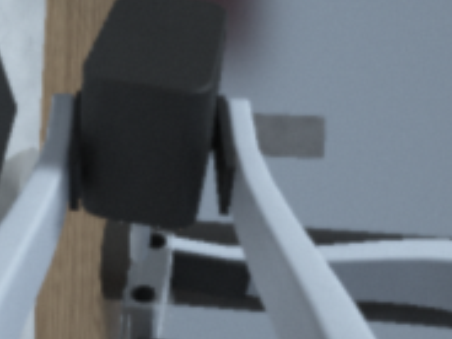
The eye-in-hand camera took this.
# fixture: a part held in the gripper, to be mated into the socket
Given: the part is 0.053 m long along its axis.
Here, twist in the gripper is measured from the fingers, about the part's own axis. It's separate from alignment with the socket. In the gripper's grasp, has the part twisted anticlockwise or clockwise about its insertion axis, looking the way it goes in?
Clockwise
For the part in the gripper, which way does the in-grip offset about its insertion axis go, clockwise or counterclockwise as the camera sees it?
clockwise
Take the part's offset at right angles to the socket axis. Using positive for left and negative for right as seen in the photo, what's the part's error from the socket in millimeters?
+1.3 mm
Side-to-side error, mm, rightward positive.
-1.3 mm
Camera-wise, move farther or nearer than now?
Nearer
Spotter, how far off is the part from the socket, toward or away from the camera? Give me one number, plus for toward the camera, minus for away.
-4.9 mm
